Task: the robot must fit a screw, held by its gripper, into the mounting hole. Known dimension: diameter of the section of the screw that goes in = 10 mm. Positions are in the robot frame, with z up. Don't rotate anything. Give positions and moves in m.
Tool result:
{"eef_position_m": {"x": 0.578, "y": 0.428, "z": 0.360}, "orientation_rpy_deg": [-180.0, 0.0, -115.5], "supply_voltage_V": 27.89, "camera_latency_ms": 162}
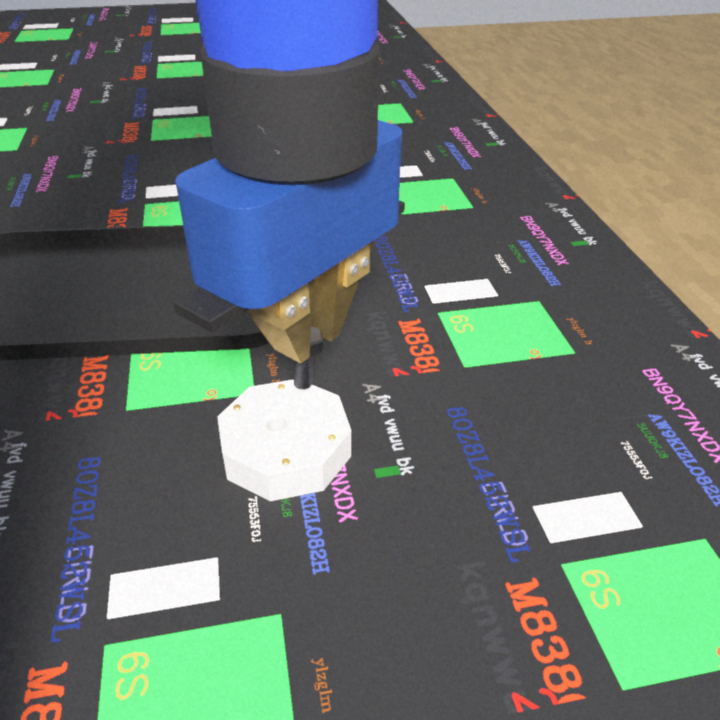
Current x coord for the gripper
0.578

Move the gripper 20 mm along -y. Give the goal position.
{"x": 0.578, "y": 0.408, "z": 0.360}

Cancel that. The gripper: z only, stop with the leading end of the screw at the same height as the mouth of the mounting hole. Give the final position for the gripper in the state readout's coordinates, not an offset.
{"x": 0.578, "y": 0.428, "z": 0.349}
